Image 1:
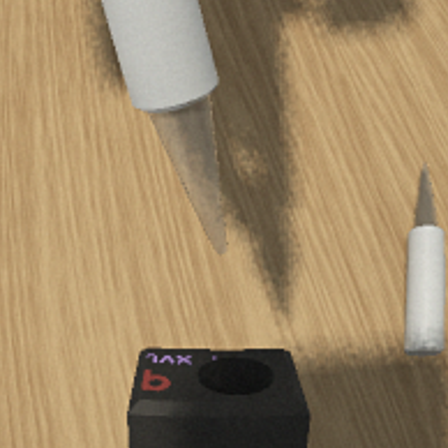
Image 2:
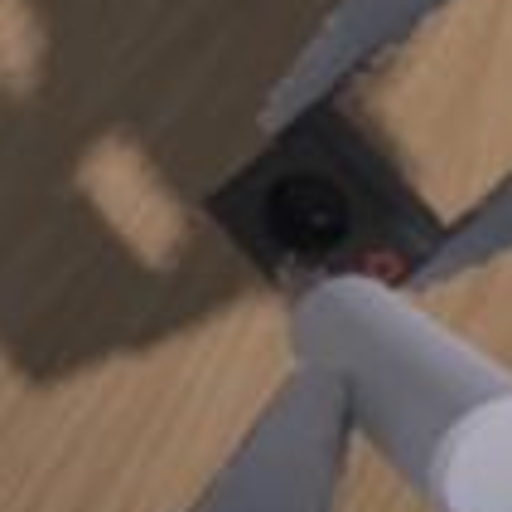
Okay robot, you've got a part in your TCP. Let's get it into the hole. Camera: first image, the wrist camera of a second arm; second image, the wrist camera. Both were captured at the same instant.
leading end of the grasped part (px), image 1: (222, 251)
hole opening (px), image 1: (236, 375)
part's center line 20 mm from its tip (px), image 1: (192, 153)
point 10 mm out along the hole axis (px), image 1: (237, 329)
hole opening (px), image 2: (305, 214)
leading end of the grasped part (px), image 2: (283, 270)
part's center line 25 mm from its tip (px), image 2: (333, 317)
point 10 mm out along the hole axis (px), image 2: (297, 224)
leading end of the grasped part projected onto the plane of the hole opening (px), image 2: (303, 240)
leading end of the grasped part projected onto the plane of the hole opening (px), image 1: (219, 367)
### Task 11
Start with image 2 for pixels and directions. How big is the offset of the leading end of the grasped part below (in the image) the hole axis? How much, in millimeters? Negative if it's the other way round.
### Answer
4
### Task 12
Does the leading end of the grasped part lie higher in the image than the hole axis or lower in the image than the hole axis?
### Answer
lower
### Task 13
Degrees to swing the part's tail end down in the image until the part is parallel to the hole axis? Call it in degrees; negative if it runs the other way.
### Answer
-2
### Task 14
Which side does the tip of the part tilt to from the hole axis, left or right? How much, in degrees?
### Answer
22° left
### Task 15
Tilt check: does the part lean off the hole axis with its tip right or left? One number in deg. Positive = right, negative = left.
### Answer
-22
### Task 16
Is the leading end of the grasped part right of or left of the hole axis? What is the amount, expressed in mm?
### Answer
0 mm
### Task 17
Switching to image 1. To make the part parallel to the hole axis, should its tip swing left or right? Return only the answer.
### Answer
left
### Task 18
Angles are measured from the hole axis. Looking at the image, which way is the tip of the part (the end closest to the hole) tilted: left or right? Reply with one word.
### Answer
right
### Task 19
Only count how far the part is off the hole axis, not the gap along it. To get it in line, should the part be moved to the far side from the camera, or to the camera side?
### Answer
To the camera side, 3 mm.
